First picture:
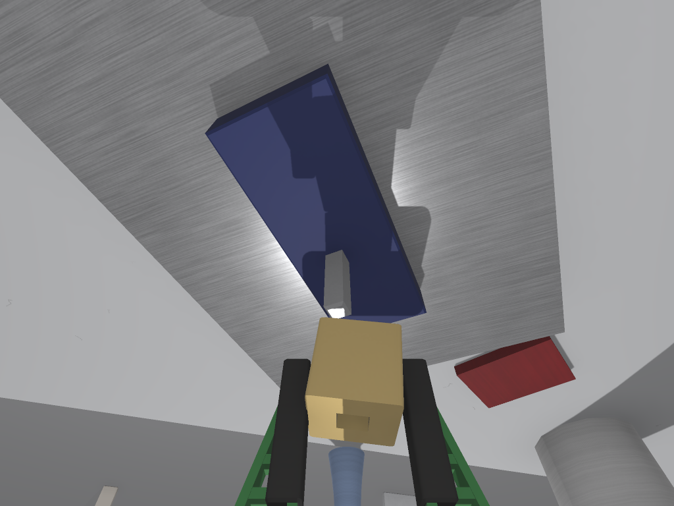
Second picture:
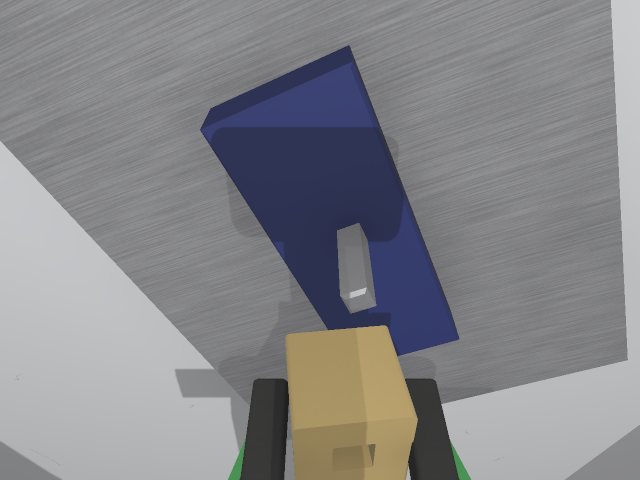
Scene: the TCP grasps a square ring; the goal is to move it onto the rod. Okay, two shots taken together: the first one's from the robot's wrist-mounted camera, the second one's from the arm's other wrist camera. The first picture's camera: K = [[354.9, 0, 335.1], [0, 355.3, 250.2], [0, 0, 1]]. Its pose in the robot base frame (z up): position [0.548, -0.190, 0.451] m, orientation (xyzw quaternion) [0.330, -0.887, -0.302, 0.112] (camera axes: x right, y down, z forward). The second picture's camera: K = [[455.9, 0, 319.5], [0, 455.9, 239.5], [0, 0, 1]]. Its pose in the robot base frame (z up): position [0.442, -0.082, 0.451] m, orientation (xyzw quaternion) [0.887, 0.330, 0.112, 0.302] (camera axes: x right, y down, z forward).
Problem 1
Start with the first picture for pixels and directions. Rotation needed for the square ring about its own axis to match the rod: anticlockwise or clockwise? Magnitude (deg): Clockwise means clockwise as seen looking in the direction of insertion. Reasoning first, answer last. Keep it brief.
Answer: Across its leading end, its midline runs from (320, 340) to (397, 347)
Matched to the rod, that would run from (324, 349) to (395, 338)
So it's rolled about 24° clockwise
Final answer: anticlockwise, 24°

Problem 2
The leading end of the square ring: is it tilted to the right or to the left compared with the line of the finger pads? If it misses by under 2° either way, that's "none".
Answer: right

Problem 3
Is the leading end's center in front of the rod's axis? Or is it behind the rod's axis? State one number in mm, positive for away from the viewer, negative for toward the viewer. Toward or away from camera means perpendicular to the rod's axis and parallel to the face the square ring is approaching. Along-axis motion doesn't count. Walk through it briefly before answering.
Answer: The first picture: leading end at (358, 344), rod at (337, 312)
The second picture: leading end at (335, 363), rod at (358, 303)
Let g be the gap along the axis, d the offset away from the first picture's camera, and s the offset to the right in the first picture
s ≈ 5.5 mm
In the first picture it looks 8.0 mm out along the axis: 0.74 g + 0.67 d - 0.02 s = 8.0
In the second picture it looks 11.6 mm out along the axis: 0.72 g - 0.7 d - 0.05 s = 11.6
Solving: g = 13.6 mm, d = -2.9 mm
Final answer: -2.9

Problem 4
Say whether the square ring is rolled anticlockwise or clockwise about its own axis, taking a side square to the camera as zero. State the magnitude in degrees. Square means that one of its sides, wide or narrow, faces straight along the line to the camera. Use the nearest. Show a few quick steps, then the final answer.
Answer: Across its leading end, its midline runs from (320, 340) to (397, 347)
Square to the camera, that would run from (320, 340) to (397, 347)
So it's rolled about 0°
Final answer: 0°
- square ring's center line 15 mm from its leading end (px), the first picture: (354, 399)
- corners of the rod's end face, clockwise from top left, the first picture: (327, 310), (341, 305), (347, 315), (333, 319)
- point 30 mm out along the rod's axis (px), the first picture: (338, 411)
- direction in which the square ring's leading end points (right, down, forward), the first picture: [0.12, -0.64, 0.76]
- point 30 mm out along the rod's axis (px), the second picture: (370, 430)
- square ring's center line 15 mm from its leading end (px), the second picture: (348, 430)
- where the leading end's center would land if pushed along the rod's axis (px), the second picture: (334, 313)
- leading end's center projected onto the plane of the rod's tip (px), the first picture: (356, 305)

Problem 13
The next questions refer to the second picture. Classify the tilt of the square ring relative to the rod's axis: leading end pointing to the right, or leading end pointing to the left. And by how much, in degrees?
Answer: left, 7°

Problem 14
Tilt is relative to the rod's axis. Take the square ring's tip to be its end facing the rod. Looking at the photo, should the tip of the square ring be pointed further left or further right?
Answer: It should be pointed further right.

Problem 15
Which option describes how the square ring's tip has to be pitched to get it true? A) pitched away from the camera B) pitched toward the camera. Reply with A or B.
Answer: B

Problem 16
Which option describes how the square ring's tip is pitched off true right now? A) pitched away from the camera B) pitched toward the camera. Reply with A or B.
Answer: A
